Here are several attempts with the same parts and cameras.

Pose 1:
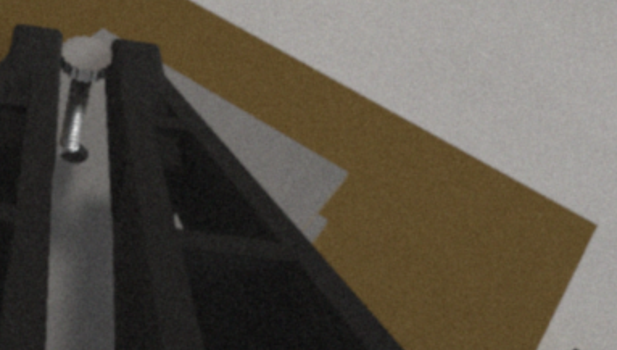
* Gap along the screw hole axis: 1.5 mm

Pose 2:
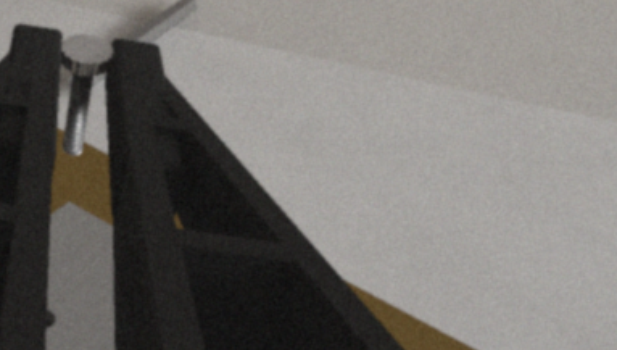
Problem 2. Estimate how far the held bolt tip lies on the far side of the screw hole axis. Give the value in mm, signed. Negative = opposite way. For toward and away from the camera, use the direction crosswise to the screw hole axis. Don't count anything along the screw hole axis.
3.0
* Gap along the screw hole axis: 29.1 mm

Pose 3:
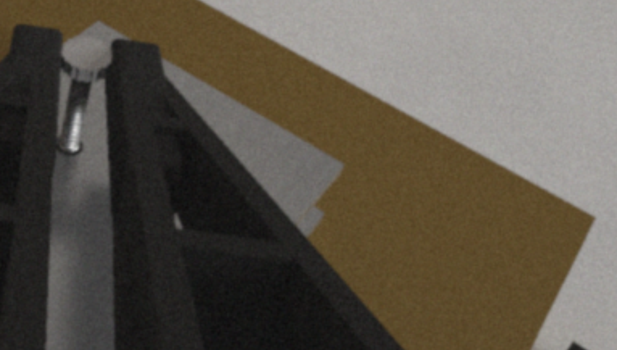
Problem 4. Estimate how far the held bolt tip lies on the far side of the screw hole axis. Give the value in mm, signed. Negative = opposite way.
0.0
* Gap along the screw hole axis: 0.2 mm

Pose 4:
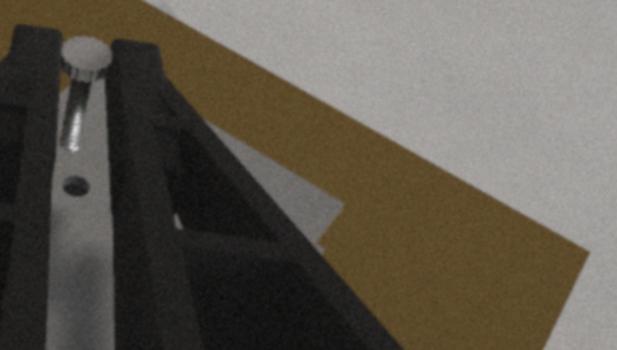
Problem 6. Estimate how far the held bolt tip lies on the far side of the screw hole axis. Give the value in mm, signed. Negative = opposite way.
0.4
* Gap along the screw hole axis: 7.7 mm

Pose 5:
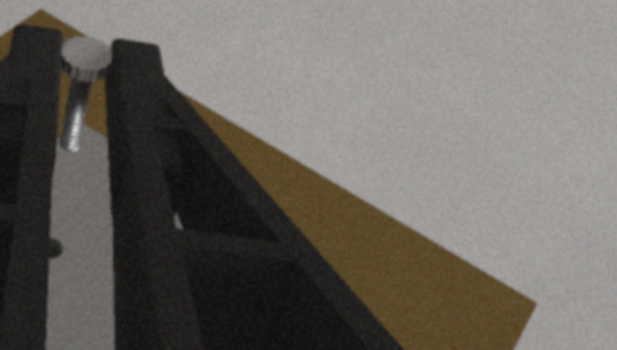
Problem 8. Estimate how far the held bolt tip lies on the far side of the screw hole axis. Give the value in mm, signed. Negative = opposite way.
-1.6
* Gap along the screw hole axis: 24.6 mm

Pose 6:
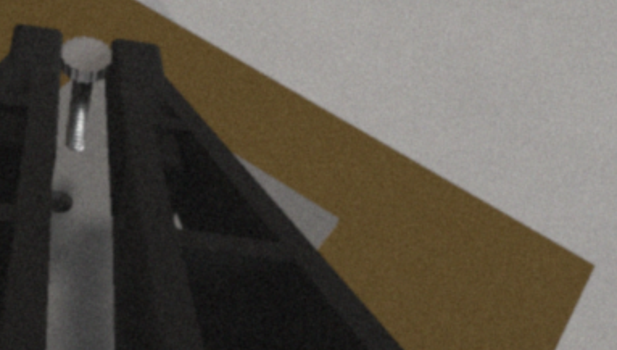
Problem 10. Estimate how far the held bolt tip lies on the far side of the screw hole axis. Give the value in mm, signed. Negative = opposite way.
7.2
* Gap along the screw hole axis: 4.6 mm

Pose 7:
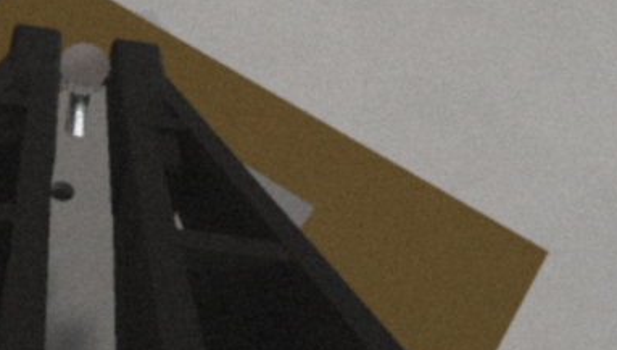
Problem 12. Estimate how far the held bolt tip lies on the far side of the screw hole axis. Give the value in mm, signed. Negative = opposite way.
-2.7
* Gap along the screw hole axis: 16.3 mm

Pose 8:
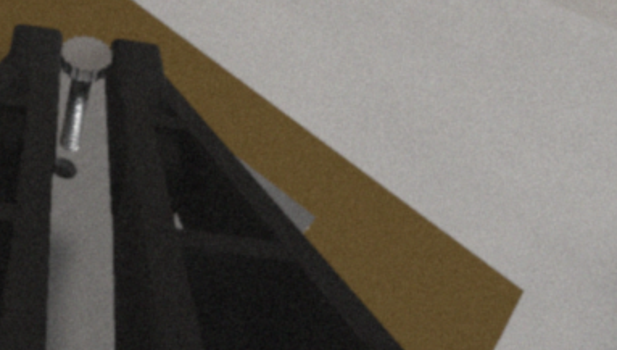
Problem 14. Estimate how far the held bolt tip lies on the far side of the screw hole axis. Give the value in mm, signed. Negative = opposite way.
-1.0
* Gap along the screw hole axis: 5.6 mm
